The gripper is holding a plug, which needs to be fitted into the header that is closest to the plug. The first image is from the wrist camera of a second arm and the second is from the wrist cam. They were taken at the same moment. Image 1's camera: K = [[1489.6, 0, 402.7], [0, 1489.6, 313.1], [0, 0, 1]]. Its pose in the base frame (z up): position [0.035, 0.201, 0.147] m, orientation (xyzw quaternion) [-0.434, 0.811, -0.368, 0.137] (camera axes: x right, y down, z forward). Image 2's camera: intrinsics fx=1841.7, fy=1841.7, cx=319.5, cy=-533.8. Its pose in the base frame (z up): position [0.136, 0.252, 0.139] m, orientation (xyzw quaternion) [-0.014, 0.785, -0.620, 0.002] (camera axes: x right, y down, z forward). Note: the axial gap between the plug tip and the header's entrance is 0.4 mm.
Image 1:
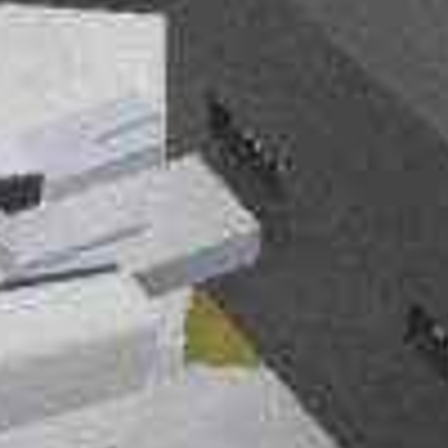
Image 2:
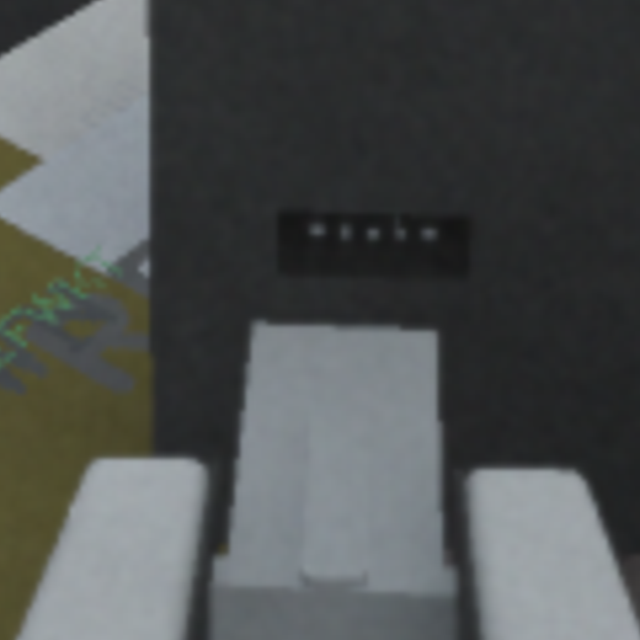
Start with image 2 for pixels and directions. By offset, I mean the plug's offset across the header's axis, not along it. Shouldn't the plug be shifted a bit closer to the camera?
Yes
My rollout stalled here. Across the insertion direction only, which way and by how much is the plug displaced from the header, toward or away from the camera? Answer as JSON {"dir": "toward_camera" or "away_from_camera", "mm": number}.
{"dir": "away_from_camera", "mm": 8}
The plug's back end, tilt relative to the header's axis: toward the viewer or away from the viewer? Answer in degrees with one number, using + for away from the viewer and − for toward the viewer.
0
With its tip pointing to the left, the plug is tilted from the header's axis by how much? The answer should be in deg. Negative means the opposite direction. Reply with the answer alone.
-1
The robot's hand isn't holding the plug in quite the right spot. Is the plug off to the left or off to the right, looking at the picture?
It's off to the left.
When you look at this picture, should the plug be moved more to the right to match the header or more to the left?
right
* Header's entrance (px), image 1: (244, 150)
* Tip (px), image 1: (228, 205)
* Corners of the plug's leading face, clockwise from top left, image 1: (197, 153), (262, 225), (261, 259), (197, 187)
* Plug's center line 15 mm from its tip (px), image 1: (96, 252)
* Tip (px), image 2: (344, 351)
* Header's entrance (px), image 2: (373, 246)
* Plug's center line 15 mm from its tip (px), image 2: (337, 515)
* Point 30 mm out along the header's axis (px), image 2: (375, 596)
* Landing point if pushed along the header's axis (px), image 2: (344, 347)
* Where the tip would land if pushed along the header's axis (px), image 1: (232, 204)
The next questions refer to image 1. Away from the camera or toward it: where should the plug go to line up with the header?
Toward it
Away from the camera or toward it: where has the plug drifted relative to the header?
Away from it
